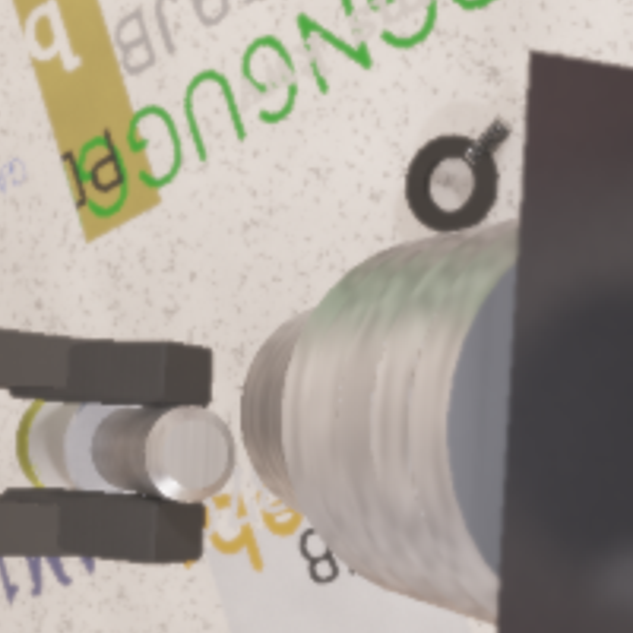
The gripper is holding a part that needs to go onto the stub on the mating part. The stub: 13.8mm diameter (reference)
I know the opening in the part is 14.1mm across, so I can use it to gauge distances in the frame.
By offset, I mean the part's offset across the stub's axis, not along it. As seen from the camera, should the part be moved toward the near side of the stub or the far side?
far
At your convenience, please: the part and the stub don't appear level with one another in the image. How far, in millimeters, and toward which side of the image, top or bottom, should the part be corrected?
Toward the bottom, 5.5 mm
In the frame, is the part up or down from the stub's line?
It's up from the line in the frame.
